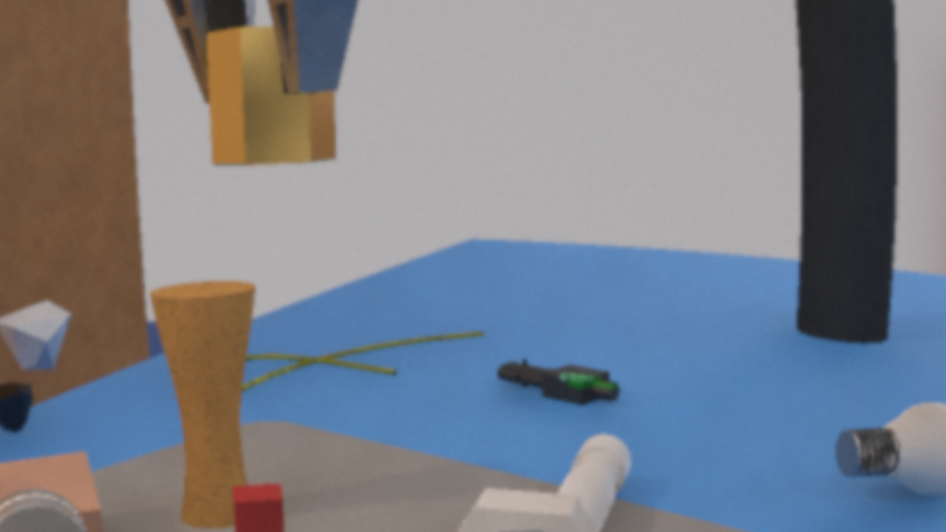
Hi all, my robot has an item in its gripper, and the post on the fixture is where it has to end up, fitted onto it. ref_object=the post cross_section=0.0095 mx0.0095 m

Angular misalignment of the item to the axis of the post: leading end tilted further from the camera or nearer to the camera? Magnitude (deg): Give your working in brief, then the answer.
If it were straight, the item would be seen about 88° from end-on
It's seen about 88° from end-on
Its rear end leans 88 - 88 = 0°
Final answer: 0°
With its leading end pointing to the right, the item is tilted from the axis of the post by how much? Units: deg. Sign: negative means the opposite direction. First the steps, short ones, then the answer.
Leading end at [274, 162]
20 mm back along its center line: [270, 52]
If it were straight, that would be at [270, 52]
The difference has a component of 0.2 px to the right
At about 5.65 px/mm, that's 0.2 / 5.65 = 0.0 mm
Its rear end leans asin(0.0 / 20) = 0° that way
Final answer: 0
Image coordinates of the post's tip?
[257, 492]
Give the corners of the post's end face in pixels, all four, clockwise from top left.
[232, 486], [280, 483], [283, 499], [233, 502]
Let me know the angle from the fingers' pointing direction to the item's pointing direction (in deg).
3°
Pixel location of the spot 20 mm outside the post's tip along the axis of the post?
[251, 392]
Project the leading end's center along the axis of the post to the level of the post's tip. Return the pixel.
[289, 491]
